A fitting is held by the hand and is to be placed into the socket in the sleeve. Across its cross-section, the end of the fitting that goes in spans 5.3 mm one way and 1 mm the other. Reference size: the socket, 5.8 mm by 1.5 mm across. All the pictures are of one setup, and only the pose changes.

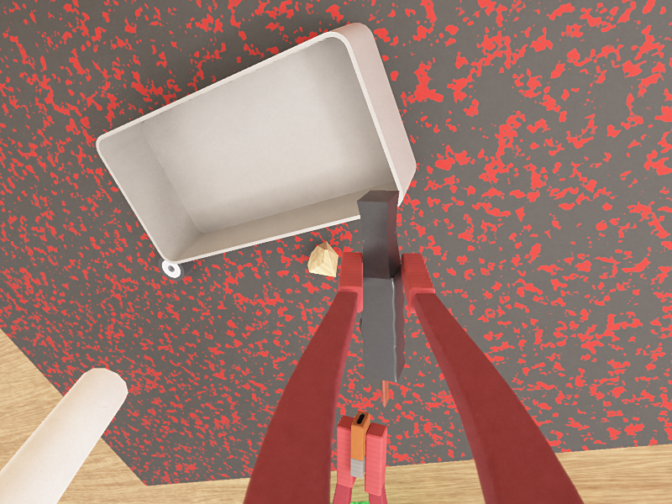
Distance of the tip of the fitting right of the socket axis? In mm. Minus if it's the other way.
8.9

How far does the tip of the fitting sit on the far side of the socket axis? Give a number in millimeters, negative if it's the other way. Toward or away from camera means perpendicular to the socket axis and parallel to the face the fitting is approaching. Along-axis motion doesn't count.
-2.4
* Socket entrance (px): (360, 418)
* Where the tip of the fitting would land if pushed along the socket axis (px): (384, 424)

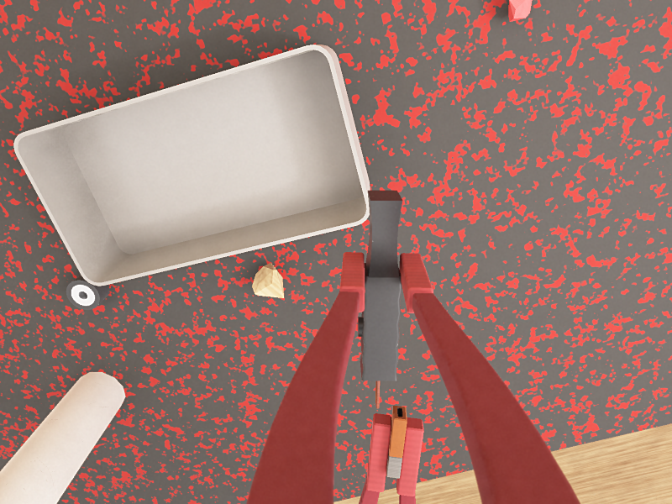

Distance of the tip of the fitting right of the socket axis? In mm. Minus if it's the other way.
-8.4

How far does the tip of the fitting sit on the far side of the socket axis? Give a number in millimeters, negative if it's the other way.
-2.0
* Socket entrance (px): (400, 412)
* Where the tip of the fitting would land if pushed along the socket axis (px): (376, 411)
